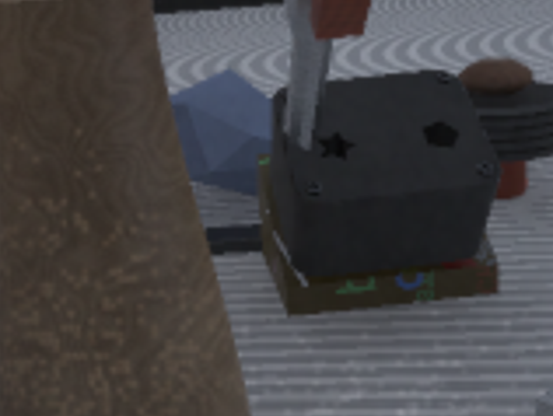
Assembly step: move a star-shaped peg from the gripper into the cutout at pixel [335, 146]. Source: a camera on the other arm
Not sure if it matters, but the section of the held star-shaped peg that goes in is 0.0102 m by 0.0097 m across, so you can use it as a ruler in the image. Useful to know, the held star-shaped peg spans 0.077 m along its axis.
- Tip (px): (300, 136)
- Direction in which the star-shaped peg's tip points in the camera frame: [0.05, 0.56, 0.83]
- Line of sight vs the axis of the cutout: 43.0°
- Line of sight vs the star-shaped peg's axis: 33.4°
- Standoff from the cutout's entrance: 7.4 mm
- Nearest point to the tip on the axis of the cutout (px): (337, 129)
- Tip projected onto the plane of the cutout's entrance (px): (299, 154)
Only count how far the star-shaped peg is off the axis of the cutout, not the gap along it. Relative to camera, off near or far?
Near
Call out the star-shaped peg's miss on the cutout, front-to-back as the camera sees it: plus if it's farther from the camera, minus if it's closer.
-4.4 mm
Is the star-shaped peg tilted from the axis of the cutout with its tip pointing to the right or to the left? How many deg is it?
Left, 2.1°
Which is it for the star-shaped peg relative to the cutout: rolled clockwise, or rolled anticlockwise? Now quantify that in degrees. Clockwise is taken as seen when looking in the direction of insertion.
Can't tell exactly from this view: probably between 24.0° clockwise and 9.0° anticlockwise. I'd look again from closer, or from another side.
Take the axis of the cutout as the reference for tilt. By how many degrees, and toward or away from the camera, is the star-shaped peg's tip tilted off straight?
10.0 degrees, away from the camera.
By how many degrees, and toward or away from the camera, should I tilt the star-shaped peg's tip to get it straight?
10.0 degrees, toward the camera.
